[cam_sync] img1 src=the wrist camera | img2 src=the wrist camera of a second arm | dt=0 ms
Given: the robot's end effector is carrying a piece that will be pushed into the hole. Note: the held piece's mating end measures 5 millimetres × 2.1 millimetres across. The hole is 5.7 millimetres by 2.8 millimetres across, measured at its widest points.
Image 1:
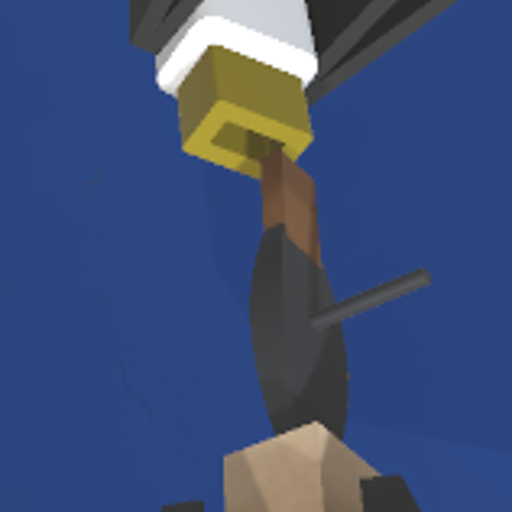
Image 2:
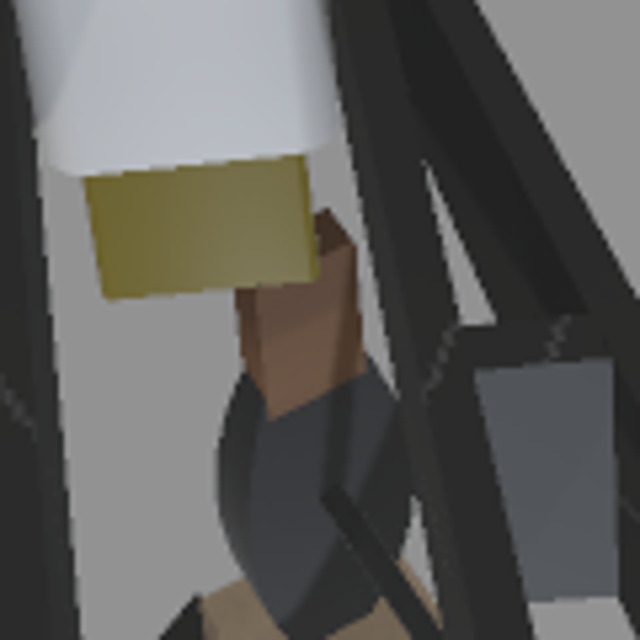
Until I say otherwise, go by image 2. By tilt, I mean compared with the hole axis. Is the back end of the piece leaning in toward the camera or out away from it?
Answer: away

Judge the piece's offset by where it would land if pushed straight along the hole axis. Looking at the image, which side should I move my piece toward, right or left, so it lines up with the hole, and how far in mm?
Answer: Left, 4 mm
